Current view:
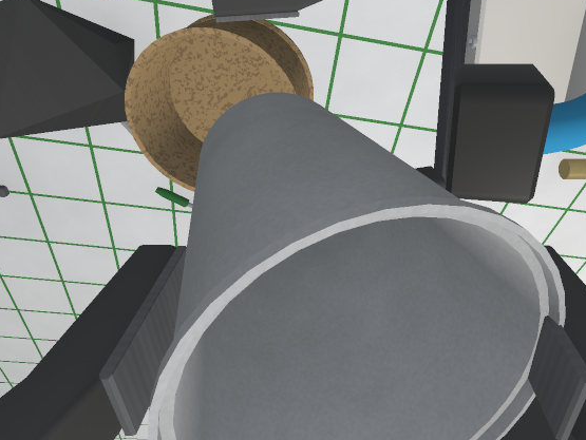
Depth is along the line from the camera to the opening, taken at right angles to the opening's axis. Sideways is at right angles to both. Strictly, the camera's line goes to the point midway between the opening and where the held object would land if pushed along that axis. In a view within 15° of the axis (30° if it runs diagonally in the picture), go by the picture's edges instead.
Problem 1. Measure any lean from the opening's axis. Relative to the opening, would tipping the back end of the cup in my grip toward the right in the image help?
No
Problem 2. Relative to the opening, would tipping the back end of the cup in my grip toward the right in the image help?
No
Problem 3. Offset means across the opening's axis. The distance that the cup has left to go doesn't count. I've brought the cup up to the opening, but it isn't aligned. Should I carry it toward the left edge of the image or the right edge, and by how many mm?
The left edge, 25.0 mm
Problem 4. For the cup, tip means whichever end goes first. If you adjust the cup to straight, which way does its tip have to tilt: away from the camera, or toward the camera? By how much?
Toward the camera, 13 degrees
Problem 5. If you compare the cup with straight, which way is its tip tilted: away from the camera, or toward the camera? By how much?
Away from the camera, 13 degrees
